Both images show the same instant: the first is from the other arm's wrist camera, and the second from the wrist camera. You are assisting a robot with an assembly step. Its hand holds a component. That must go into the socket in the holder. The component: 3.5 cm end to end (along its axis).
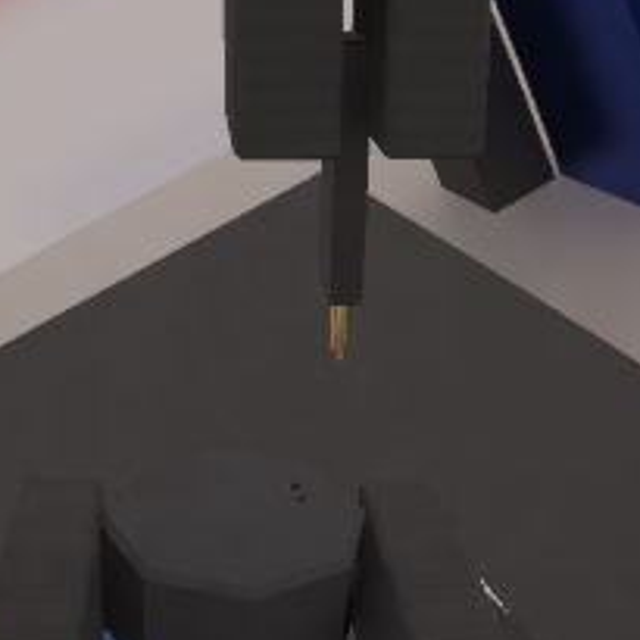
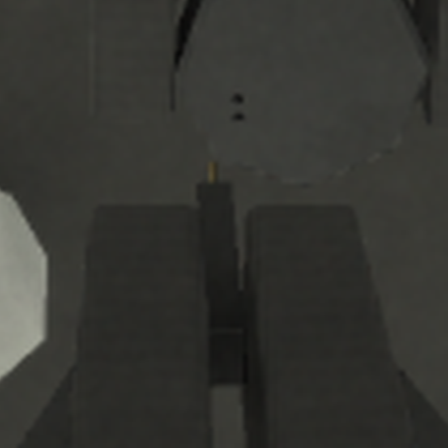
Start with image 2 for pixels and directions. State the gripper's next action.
Tilt the component's rear end 2 degrees left and 3 degrees away from the camera, pivoting on its leading end. Shift the component 2.9 mm right and 1.6 mm away from the camera. Then guide it straight in.
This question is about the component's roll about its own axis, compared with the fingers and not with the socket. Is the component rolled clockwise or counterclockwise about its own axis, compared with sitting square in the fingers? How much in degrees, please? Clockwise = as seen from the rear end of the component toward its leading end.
Can't tell exactly from this view: somewhere between 7 degrees clockwise and 31 degrees counterclockwise. A closer look or another angle would help.
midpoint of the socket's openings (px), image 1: [297, 491]
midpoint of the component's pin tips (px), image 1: [336, 352]
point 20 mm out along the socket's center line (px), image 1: [308, 337]
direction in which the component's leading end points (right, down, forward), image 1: [0.01, 0.93, 0.36]
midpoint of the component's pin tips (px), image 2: [212, 176]
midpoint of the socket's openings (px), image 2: [238, 108]
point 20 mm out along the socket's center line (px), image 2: [240, 194]
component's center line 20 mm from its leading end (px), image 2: [219, 272]
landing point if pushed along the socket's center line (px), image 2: [213, 97]
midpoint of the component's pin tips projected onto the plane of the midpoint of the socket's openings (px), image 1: [324, 497]
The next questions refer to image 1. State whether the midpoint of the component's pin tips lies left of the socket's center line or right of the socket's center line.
right
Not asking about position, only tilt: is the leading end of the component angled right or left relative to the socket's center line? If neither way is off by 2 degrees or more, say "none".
none
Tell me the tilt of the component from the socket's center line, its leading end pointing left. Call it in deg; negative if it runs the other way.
-1
